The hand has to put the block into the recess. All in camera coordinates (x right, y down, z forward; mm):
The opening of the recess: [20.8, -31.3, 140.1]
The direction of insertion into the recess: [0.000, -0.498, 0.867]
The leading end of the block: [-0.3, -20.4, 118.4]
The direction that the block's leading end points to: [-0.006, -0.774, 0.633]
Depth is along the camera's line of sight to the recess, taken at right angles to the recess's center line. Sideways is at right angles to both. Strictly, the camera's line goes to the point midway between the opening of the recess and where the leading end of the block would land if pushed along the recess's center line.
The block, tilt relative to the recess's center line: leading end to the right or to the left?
right
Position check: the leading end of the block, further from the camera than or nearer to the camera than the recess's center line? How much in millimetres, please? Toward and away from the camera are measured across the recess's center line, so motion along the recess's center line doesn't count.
6.3 mm nearer
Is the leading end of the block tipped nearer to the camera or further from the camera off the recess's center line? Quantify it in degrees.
20° nearer
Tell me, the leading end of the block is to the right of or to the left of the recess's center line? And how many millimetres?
20.2 mm left
